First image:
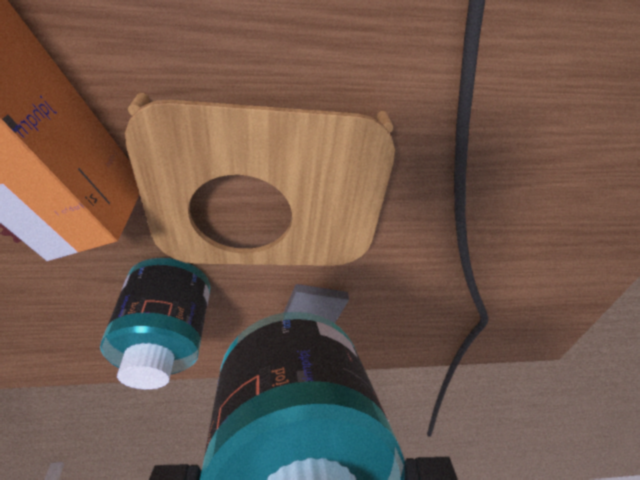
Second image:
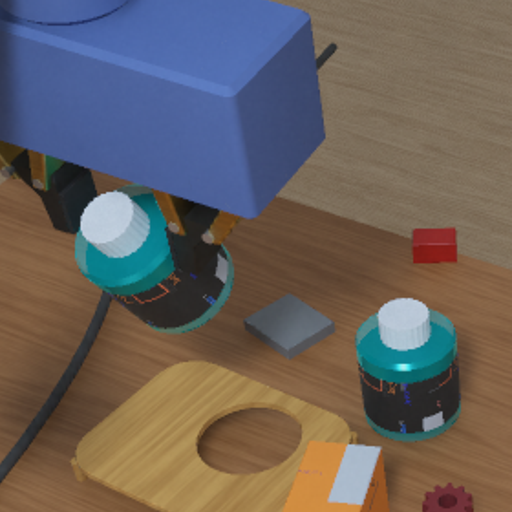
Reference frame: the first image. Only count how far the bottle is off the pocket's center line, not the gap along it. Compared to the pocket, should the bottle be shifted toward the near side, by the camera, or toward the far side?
Toward the near side, 3.3 mm.
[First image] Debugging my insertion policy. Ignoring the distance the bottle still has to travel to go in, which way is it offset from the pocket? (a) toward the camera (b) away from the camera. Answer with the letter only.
b
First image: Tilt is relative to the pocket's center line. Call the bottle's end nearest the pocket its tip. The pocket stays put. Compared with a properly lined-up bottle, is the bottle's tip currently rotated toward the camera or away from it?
The tip is rotated 29° away from the camera.
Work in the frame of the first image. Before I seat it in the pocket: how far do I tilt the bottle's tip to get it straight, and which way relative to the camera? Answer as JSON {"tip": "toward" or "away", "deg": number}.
{"tip": "toward", "deg": 29}
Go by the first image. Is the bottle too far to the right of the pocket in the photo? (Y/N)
Y
